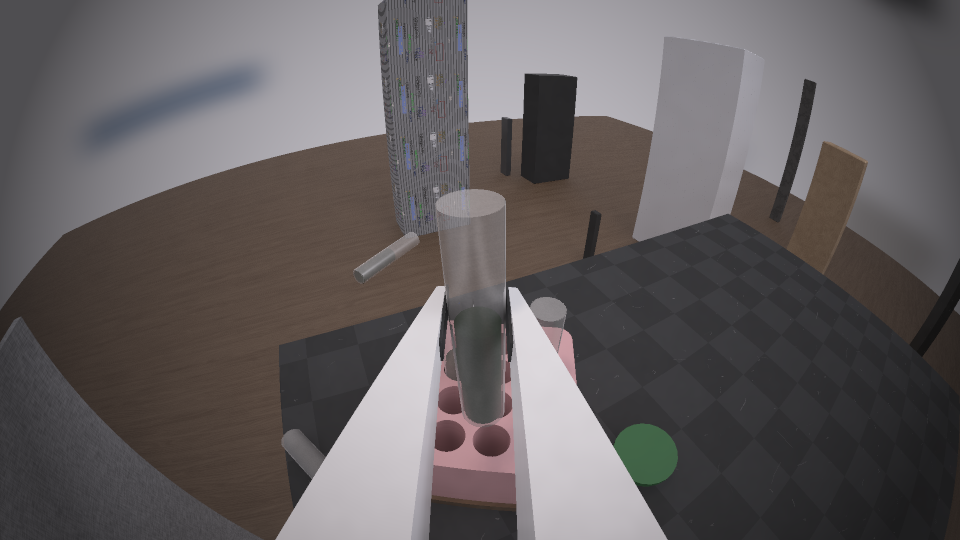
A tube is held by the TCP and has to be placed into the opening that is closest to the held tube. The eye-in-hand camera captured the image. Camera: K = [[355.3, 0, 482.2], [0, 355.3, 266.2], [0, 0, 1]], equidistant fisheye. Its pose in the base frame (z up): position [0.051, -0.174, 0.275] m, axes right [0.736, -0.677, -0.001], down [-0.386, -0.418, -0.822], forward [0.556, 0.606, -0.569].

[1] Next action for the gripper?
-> Tilt the tube's top 2° right, pivoting on its leading end. Shift the tube 0.48 cm right and 0.38 cm away from the camera. Then slide it straight in.

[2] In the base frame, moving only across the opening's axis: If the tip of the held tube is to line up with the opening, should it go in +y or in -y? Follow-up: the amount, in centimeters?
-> -y, 0.06 cm

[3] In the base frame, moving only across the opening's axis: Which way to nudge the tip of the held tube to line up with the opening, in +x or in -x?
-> +x

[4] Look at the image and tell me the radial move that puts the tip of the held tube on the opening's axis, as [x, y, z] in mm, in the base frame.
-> [6.1, -0.6, 0.0]

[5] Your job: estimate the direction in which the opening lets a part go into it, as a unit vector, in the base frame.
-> [0.00, 0.00, -1.00]
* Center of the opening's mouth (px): (491, 440)
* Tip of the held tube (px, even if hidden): (483, 410)
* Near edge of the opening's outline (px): (491, 456)
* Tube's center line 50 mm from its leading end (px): (478, 342)
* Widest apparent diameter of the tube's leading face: 38 px
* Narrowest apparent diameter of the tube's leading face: 31 px
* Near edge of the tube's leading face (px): (482, 426)
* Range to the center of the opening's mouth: 22.0 cm
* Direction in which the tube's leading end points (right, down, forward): [0.04, 0.83, 0.56]
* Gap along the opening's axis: 4.04 cm
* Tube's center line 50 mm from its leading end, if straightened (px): (483, 343)
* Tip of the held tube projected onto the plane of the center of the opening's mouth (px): (483, 445)
